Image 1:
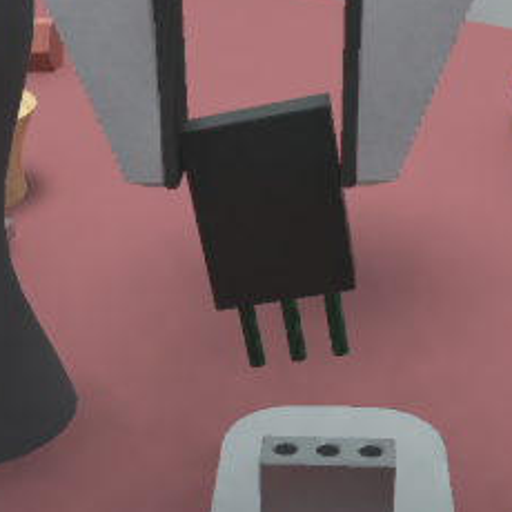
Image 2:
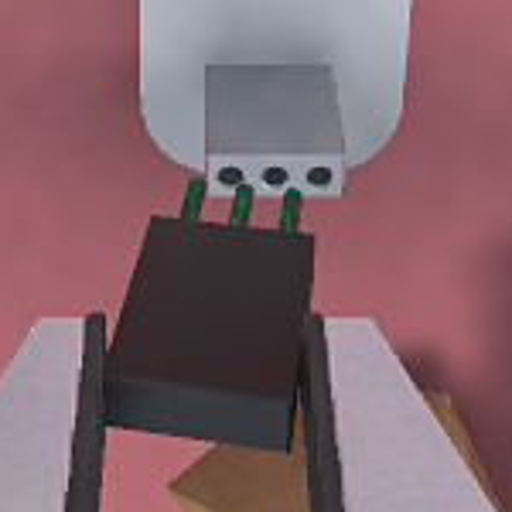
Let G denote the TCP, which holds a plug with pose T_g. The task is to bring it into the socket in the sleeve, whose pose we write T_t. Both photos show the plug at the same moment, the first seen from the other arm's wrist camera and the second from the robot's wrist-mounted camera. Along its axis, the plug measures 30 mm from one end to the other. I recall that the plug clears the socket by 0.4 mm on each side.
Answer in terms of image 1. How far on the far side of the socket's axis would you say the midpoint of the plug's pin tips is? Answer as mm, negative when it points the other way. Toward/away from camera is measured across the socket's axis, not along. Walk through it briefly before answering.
Image 1: tip at (299, 358), socket at (327, 448)
Image 2: tip at (245, 190), socket at (275, 178)
Let g be the gap along the axis, d the offset away from image 1's camera, and s the offset to the right in image 1
s ≈ -3.6 mm
In image 1 it looks 10.9 mm out along the axis: 0.84 g + 0.54 d + 0.01 s = 10.9
In image 2 it looks 1.0 mm out along the axis: 0.65 g - 0.76 d + 0.05 s = 1.0
Solving: g = 9.0 mm, d = 6.2 mm
Final answer: 6.2

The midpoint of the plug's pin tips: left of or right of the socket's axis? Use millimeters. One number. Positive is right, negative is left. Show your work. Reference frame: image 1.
Tip at (299, 358), socket at (327, 448)
Gap along the axis ≈ 9.0 mm
Pushed straight in, it lands at (298, 421)
Its miss has a component of 29.5 px left
Scale that way ≈ 8.19 px/mm
Offset = 29.5 / 8.19 = 3.6 mm
Final answer: -3.6

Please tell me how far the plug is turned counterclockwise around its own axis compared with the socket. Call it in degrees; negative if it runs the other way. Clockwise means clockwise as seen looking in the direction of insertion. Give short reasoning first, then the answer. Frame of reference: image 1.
Across its tip, its midline runs from (250, 365) to (348, 351)
Matched to the socket, that would run from (250, 365) to (348, 351)
So it's rolled about 0°
Final answer: 0

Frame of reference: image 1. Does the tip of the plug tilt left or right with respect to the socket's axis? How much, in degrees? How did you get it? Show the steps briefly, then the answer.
Tip at (299, 358)
20 mm back along its center line: (269, 199)
If it were straight, that would be at (300, 198)
The difference has a component of 30.7 px left
At about 9.0 px/mm, that's 30.7 / 9.0 = 3.4 mm
Its tail end leans asin(3.4 / 20) = 10° that way, so its tip points right
Final answer: right, 10°

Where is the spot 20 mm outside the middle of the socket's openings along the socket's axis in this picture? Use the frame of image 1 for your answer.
(331, 296)

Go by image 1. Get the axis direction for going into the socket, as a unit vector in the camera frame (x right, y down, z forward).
[0.05, 0.84, 0.55]

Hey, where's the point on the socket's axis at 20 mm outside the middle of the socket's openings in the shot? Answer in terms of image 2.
(285, 311)

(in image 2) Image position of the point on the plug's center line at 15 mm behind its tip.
(223, 291)

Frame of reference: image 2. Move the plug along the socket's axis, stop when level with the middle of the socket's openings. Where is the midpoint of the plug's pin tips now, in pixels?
(243, 135)

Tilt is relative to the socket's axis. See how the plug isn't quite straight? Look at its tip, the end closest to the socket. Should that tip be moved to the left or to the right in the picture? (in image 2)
Left
